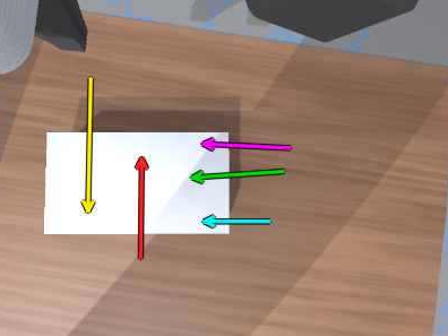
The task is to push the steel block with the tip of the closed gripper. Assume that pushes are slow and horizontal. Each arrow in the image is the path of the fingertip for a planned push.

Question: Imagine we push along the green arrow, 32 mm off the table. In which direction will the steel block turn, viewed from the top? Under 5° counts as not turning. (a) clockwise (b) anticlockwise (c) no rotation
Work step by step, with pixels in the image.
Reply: The push goes from [283, 171] to [192, 177].
In the image, it goes mostly left.
The center of mass is at [142, 182].
The push's line passes through the center of mass.
Pushing left, through the center of mass, slides it with almost no turn.
Answer: c
